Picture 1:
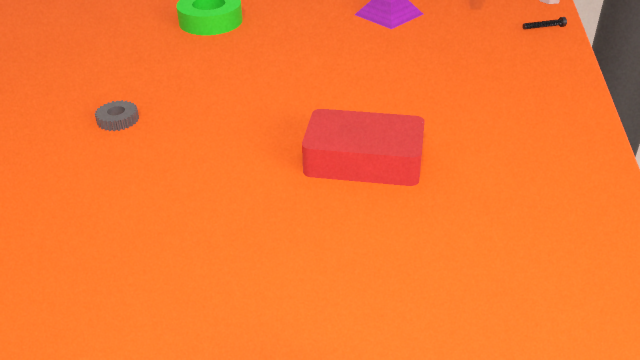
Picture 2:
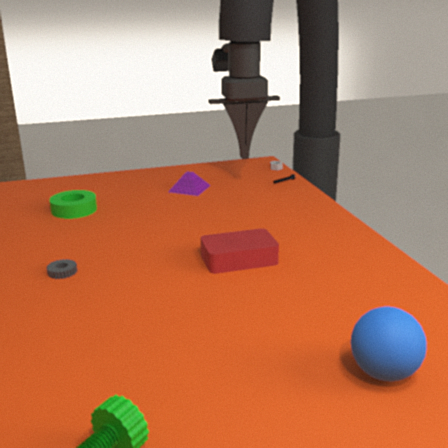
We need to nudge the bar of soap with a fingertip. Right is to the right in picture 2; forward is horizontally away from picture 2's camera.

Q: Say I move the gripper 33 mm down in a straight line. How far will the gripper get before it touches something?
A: All the way
